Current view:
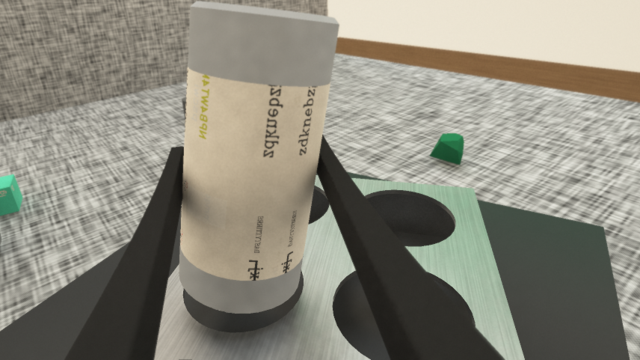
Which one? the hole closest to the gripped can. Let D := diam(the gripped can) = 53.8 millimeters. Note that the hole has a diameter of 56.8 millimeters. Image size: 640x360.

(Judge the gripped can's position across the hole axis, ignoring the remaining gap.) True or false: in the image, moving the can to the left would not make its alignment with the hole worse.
False
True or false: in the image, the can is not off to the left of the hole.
False
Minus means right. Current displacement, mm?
1.3 mm
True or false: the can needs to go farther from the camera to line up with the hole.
True
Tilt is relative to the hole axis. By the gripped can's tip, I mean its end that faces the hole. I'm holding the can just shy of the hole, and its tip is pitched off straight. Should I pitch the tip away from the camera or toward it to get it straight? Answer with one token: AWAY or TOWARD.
AWAY
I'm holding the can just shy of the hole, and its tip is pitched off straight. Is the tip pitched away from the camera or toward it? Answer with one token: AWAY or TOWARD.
TOWARD
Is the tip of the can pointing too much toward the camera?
Yes
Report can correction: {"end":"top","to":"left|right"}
{"end":"top","to":"left"}
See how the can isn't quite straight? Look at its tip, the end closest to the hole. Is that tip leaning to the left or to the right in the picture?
Left
